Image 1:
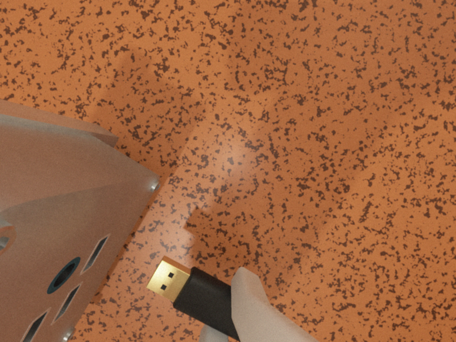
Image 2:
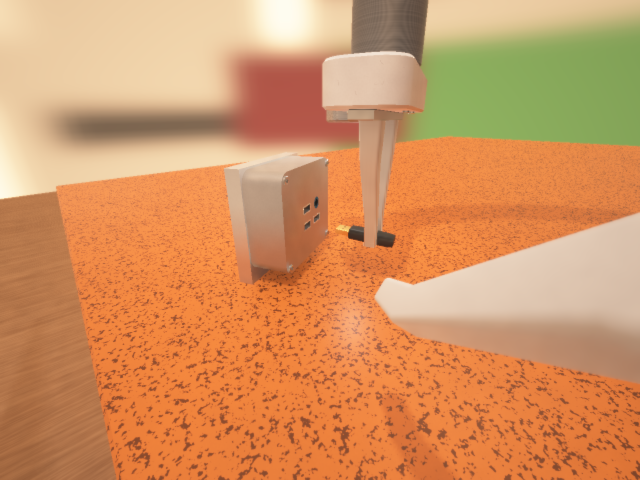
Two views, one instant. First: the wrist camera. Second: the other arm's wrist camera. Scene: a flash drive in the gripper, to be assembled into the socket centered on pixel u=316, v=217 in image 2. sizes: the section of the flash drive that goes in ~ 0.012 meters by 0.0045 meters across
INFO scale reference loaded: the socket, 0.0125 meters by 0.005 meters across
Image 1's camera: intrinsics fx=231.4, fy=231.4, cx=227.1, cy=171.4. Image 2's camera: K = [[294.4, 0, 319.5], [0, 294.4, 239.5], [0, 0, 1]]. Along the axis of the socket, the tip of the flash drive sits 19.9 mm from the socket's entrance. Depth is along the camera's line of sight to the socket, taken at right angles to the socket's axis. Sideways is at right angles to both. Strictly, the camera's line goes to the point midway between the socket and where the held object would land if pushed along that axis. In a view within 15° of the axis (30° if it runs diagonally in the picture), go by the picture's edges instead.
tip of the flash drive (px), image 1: (155, 270)
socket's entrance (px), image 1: (95, 253)
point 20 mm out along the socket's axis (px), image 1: (146, 283)
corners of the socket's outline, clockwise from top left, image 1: (100, 240), (108, 235), (91, 265), (82, 272)
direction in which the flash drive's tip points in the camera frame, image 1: [-0.86, -0.51, -0.10]
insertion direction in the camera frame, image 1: [-0.86, -0.51, -0.01]
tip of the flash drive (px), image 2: (337, 228)
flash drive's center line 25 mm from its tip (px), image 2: (364, 234)
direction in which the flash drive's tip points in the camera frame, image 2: [-0.92, -0.22, 0.31]
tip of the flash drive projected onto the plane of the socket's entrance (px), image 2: (317, 226)
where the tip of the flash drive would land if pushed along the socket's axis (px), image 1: (109, 243)

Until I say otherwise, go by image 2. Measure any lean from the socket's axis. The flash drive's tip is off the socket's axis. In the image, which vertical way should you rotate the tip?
Down

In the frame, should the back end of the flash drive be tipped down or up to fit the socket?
up

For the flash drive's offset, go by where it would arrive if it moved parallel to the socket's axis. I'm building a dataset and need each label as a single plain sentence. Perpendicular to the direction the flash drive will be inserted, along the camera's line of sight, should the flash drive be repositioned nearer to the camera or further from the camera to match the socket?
It should be repositioned nearer to the camera.

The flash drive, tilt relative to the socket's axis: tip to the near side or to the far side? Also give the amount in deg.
near side, 2°

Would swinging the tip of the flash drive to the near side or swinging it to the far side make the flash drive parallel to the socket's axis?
far side

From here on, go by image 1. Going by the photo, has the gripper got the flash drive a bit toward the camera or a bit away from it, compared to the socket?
A bit away from the camera, 6.6 mm.

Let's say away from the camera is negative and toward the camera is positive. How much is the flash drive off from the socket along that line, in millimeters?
-6.6 mm
